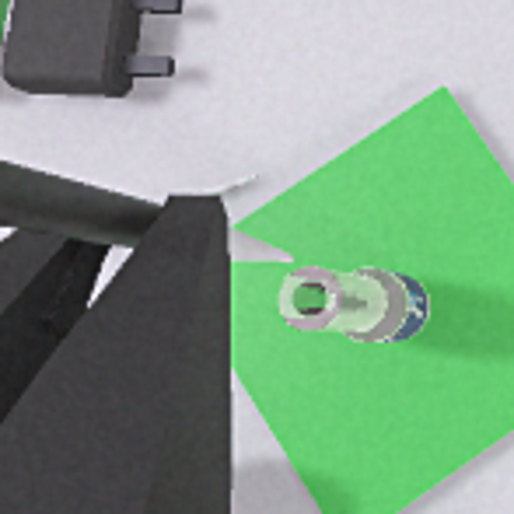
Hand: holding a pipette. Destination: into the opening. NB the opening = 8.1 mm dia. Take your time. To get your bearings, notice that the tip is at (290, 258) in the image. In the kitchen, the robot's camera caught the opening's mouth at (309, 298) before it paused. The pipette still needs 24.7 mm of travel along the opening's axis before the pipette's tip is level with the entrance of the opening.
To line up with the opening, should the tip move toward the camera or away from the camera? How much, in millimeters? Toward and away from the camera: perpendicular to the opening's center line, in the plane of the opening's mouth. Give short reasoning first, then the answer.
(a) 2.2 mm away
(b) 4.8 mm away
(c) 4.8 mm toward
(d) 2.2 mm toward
Tip at (290, 258), opening at (309, 298)
Gap along the axis ≈ 24.7 mm
Pushed straight in, it lands at (326, 266)
Its miss has a component of 9.4 px toward the camera
Scale that way ≈ 4.3 px/mm
Offset = 9.4 / 4.3 = 2.2 mm
=> a

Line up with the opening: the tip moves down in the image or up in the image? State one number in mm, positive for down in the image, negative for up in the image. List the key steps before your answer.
Tip at (290, 258), opening at (309, 298)
Gap along the axis ≈ 24.7 mm
Pushed straight in, it lands at (326, 266)
Its miss has a component of 34.6 px up in the image
Scale that way ≈ 4.39 px/mm
Offset = 34.6 / 4.39 = 7.9 mm
=> +7.9

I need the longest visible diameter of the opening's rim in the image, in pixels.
36 px

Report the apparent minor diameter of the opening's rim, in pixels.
34 px

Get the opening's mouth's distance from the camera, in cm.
23.6 cm

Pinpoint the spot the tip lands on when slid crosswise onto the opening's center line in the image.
(271, 294)

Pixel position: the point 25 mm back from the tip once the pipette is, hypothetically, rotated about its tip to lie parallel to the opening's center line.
(244, 247)
